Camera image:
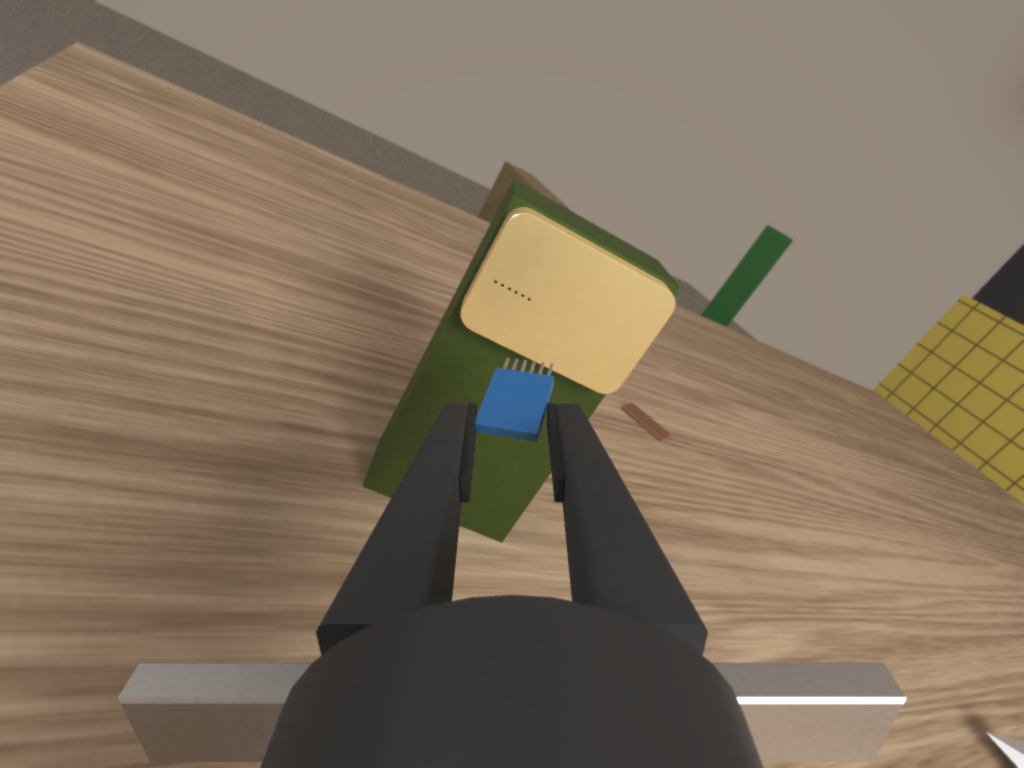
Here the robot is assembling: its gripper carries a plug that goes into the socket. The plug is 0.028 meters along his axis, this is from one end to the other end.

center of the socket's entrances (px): (512, 290)
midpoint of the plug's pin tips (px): (529, 361)
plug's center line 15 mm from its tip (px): (517, 398)
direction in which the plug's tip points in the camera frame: [0.24, -0.68, 0.69]
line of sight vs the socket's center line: 19°
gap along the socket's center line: 36.0 mm
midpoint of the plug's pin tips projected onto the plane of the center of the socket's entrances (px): (527, 315)
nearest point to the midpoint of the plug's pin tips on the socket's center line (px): (512, 333)
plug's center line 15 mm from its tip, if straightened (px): (531, 386)
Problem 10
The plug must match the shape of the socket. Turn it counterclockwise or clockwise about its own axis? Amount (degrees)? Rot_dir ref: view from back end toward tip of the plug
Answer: 28° clockwise
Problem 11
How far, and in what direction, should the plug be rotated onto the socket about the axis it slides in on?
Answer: 28 degrees clockwise
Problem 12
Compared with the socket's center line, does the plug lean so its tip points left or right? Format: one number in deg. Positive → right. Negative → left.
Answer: 15
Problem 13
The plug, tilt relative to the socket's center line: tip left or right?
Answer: right
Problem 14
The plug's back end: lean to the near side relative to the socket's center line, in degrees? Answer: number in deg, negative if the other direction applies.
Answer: -16
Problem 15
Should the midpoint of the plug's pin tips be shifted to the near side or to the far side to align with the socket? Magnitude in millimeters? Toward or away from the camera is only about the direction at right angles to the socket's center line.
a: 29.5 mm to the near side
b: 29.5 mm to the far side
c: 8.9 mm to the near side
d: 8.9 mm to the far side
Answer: c
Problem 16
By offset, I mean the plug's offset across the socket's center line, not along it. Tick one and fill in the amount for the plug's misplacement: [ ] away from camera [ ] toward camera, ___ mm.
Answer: Away from camera, 8.9 mm
